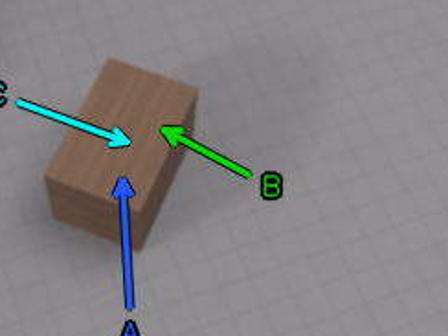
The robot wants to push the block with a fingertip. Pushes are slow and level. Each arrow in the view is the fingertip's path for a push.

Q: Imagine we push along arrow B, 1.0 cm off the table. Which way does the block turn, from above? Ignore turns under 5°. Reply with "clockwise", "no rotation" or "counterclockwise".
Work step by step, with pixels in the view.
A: The push goes from (248, 174) to (164, 129).
In the view, it goes mostly left.
The center of mass is at (124, 154). Projected to the push's height, it's at (124, 166).
The push's line passes above the center of mass.
Pushing left, above the center of mass, turns it counterclockwise.
Answer: counterclockwise
